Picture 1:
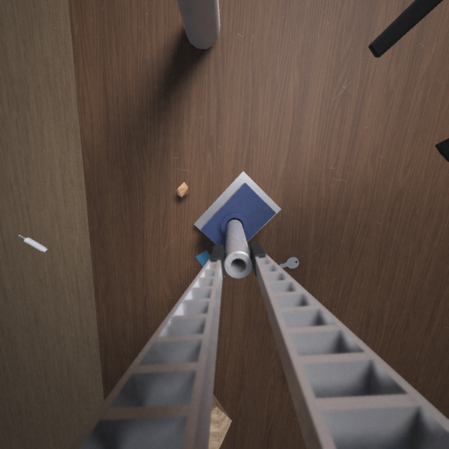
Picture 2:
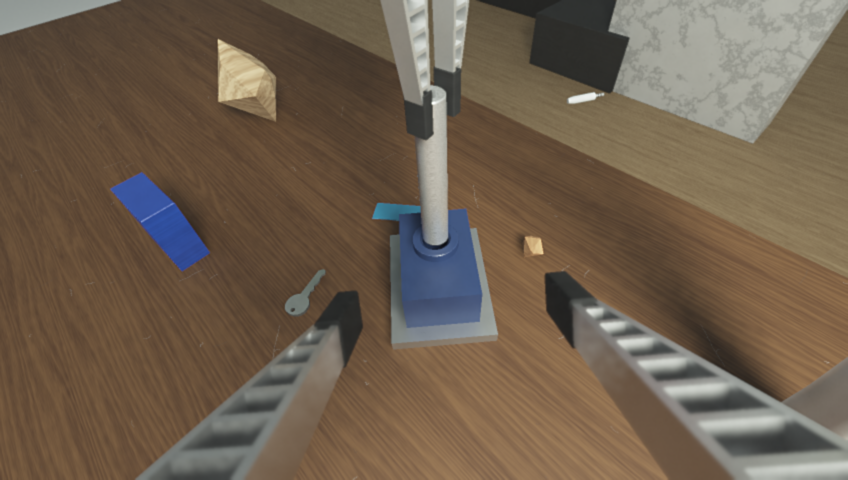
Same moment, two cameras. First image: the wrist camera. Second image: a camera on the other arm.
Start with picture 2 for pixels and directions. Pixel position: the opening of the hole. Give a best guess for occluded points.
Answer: [435, 238]

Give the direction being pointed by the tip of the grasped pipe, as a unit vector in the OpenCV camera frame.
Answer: [0.05, 0.65, 0.76]

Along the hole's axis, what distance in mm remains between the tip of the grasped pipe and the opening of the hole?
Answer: 3.3 mm

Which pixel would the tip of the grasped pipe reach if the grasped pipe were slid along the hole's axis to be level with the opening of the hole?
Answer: [435, 238]

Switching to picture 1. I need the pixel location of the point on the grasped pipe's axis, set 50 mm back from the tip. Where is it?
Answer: [235, 237]

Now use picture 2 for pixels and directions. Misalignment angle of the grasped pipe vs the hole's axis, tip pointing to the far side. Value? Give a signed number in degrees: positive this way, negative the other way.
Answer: 0

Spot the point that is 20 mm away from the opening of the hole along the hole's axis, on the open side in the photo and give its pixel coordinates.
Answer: [434, 220]

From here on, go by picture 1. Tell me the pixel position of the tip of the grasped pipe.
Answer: [234, 227]

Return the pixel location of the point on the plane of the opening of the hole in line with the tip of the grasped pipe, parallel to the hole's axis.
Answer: [234, 226]

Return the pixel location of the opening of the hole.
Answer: [234, 226]

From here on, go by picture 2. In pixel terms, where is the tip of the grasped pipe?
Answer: [435, 235]

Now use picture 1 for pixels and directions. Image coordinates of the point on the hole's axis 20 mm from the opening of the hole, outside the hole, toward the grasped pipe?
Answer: [234, 230]

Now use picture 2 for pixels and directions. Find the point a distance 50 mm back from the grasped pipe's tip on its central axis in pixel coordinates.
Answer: [433, 187]

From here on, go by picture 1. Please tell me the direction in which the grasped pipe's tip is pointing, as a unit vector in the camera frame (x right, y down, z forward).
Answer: [0.03, -0.21, 0.98]

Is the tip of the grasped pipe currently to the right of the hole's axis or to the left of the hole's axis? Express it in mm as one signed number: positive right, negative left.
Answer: 0.0
